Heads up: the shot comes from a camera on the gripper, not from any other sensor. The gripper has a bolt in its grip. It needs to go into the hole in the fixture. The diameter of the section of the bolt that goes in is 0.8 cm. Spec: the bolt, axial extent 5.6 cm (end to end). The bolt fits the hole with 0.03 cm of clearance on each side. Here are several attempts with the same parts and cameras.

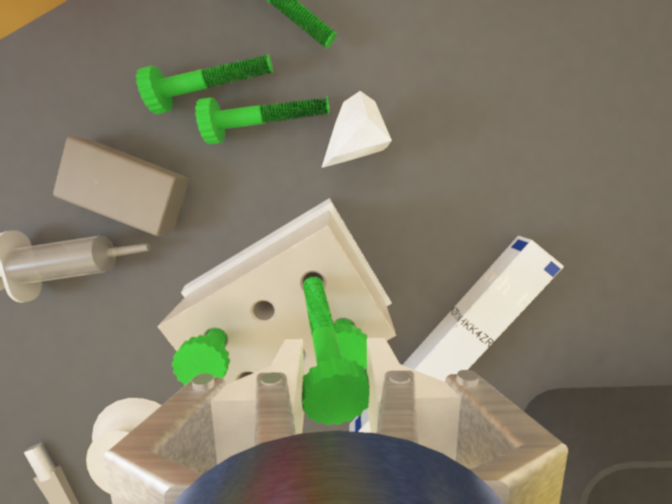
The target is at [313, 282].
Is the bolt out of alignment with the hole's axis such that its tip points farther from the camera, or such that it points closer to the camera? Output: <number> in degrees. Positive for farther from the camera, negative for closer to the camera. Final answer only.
-12

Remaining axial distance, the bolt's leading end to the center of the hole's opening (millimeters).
1.7 mm

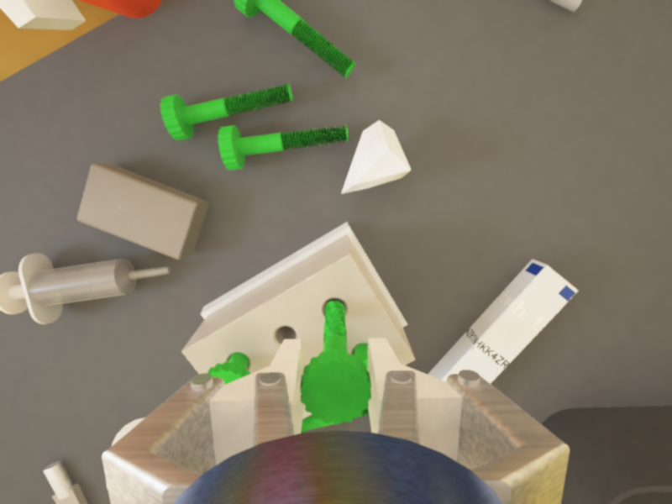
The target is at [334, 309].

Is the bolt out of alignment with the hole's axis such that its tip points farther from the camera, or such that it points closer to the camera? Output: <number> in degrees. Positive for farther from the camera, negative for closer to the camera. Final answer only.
0

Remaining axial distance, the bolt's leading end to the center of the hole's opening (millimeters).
0.1 mm

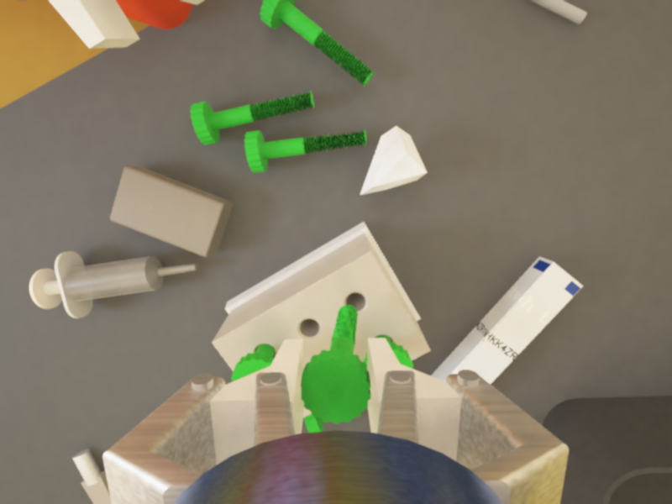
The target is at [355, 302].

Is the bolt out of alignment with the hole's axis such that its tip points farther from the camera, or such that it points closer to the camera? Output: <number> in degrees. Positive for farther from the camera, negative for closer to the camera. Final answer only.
3

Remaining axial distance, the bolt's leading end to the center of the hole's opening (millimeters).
11.3 mm

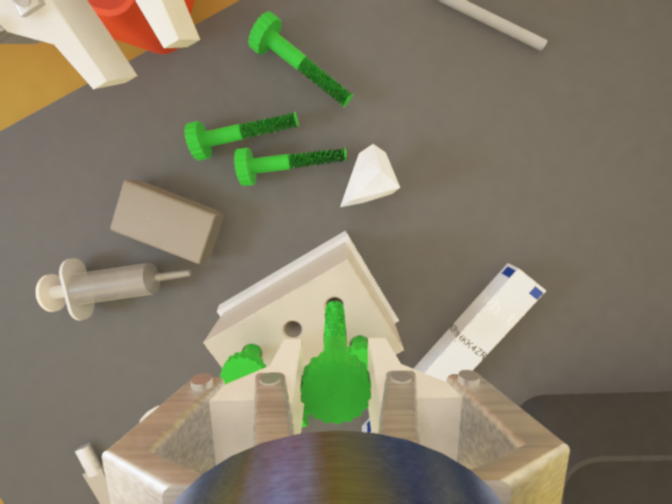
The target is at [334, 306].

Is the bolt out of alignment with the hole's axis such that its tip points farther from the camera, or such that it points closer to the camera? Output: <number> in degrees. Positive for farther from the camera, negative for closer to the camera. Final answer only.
0

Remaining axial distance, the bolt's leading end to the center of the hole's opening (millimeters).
25.9 mm

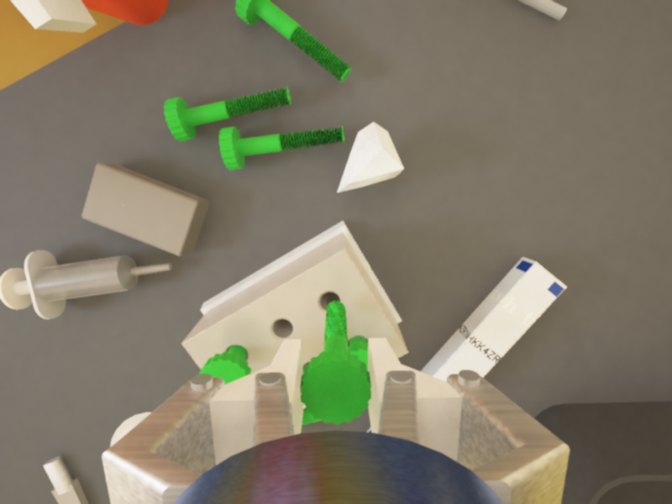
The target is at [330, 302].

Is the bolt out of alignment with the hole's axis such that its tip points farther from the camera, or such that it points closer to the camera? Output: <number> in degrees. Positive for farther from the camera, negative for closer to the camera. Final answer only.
-1

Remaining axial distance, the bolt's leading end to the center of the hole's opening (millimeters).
6.0 mm

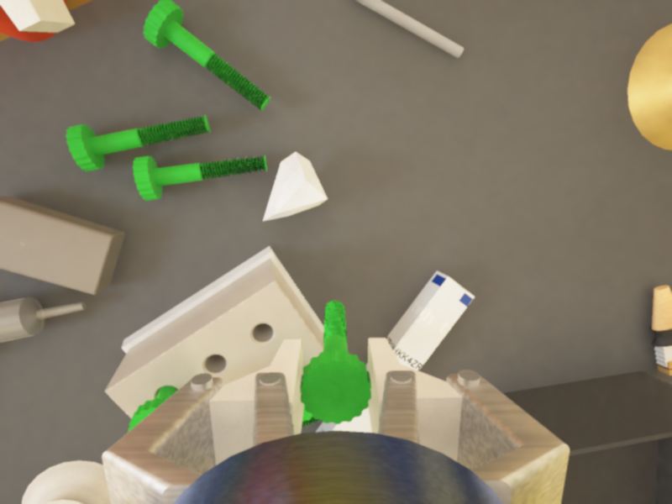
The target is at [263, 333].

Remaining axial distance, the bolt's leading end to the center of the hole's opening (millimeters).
10.8 mm

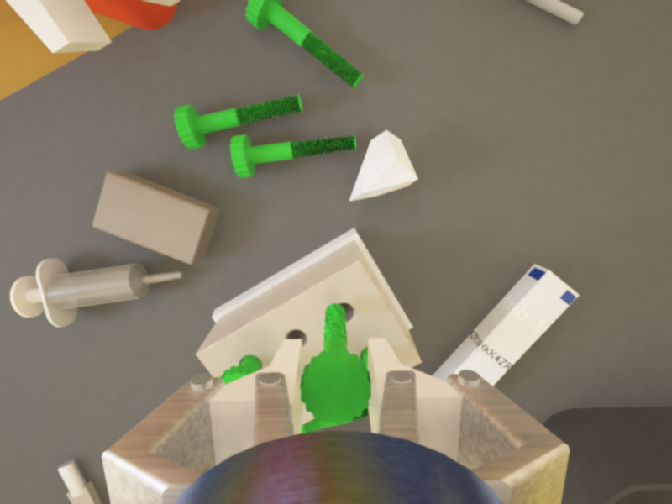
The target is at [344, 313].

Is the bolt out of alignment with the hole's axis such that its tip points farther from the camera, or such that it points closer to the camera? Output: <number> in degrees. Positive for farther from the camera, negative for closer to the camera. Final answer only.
2

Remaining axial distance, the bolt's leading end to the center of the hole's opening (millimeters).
4.9 mm

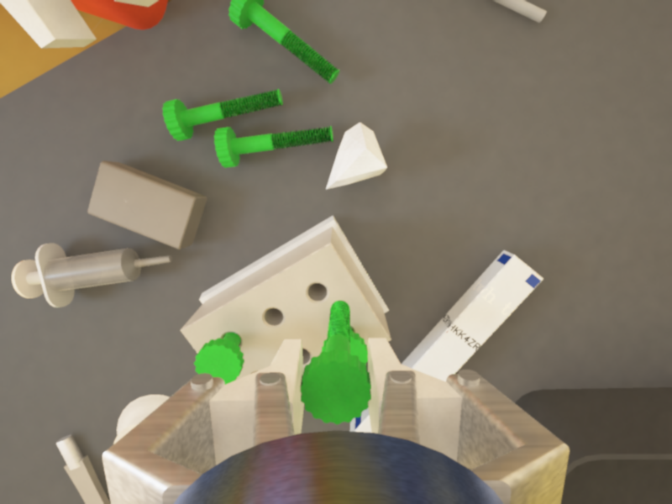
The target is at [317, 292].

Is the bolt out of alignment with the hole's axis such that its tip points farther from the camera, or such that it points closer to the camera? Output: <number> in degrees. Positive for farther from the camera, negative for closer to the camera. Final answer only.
0

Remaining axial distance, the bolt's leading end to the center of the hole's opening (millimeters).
18.1 mm
